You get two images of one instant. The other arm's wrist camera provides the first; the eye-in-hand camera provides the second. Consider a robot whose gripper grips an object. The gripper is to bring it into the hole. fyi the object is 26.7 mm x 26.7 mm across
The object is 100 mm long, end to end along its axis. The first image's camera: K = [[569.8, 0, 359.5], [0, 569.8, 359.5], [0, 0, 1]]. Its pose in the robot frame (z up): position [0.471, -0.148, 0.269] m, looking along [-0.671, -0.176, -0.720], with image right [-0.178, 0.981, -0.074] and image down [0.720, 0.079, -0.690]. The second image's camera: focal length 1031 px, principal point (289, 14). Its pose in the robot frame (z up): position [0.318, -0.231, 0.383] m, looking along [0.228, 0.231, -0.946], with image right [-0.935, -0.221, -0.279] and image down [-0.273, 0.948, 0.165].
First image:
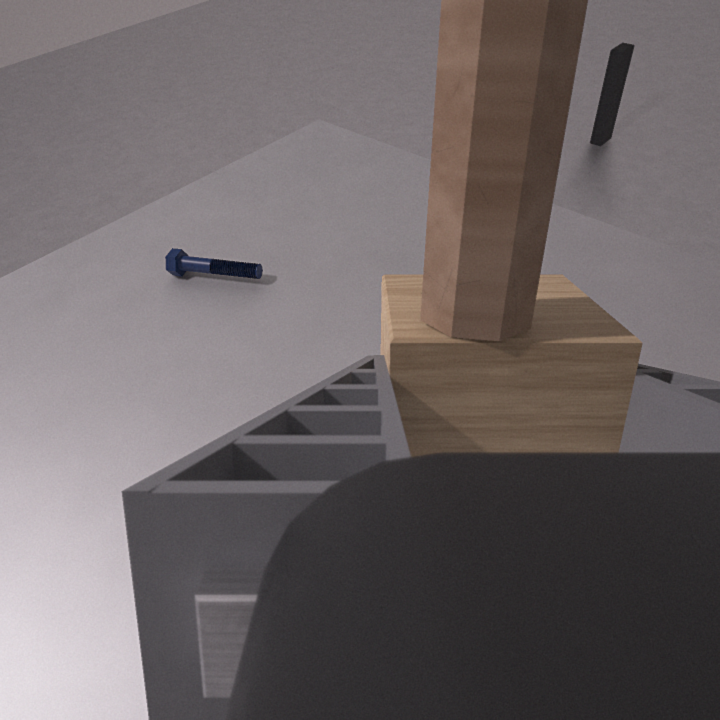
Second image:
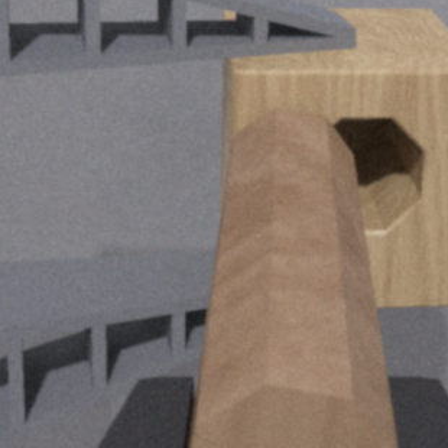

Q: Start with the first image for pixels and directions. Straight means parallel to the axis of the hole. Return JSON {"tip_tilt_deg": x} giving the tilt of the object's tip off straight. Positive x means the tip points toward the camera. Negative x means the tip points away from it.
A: {"tip_tilt_deg": -5}
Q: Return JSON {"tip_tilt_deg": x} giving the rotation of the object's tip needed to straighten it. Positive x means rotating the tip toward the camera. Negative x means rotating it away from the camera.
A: {"tip_tilt_deg": 5}
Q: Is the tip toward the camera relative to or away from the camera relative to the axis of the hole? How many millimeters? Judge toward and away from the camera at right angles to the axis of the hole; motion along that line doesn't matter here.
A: Toward, 17.6 mm
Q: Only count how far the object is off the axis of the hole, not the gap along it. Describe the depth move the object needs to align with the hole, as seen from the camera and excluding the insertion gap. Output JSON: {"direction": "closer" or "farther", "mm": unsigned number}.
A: {"direction": "farther", "mm": 17.6}
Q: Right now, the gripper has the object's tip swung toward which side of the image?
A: Left
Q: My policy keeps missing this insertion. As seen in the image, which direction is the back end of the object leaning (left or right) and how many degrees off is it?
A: Right, 2 degrees
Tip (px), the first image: (474, 315)
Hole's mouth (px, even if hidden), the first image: (474, 299)
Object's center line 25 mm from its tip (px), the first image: (486, 217)
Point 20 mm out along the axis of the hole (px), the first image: (480, 228)
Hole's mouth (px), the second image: (364, 176)
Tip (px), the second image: (289, 166)
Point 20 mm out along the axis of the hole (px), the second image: (380, 216)
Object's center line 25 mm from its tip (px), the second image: (289, 217)
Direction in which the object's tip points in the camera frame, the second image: [0.00, -0.26, 0.96]
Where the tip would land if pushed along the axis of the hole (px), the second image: (288, 164)
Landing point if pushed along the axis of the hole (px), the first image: (474, 320)
